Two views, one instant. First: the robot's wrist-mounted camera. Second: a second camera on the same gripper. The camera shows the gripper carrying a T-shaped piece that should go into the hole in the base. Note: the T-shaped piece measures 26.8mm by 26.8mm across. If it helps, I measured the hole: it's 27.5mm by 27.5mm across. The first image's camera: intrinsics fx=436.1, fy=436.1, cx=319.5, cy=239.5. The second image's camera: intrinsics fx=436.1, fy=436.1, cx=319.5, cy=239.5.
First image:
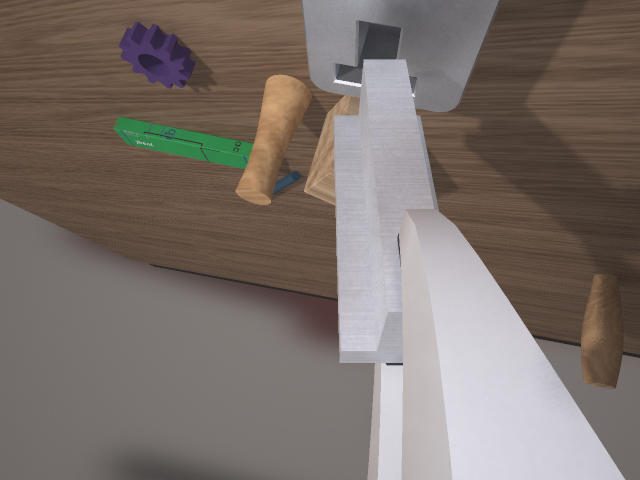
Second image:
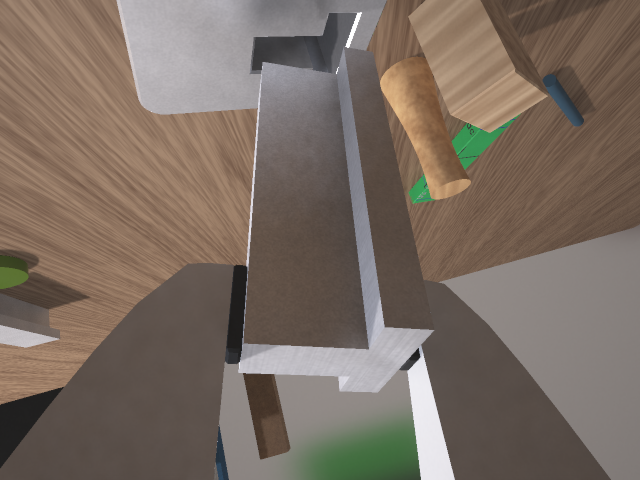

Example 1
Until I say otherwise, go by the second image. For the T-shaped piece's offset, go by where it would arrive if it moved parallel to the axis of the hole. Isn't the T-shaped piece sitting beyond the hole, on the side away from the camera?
No

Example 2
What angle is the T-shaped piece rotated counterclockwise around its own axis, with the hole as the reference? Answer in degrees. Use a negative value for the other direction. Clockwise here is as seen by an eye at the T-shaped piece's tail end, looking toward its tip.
-1

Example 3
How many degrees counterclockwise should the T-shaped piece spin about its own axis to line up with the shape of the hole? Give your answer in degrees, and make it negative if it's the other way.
1
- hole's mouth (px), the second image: [300, 54]
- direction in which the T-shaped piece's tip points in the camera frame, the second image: [-0.04, -0.79, 0.61]
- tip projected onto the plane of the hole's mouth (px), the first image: [390, 57]

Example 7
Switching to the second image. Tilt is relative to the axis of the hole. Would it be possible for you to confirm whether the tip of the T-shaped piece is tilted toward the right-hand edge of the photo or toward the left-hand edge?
It is tilted toward the right-hand edge.

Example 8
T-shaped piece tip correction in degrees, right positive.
-8
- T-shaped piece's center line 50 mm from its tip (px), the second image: [317, 236]
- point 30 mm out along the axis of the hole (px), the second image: [328, 141]
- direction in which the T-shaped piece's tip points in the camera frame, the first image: [0.00, -0.82, 0.57]
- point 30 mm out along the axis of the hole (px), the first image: [354, 140]
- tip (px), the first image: [379, 99]
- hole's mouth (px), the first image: [376, 59]
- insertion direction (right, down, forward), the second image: [-0.26, -0.91, 0.32]

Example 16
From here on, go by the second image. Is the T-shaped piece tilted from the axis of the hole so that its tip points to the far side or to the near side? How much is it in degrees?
far side, 20°
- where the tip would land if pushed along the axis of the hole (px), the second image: [296, 43]
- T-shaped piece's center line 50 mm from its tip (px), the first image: [395, 235]
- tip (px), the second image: [310, 90]

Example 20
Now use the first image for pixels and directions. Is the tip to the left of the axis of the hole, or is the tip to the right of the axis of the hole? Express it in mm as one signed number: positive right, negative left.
4.0

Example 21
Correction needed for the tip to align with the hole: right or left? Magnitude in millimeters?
left, 4.0 mm
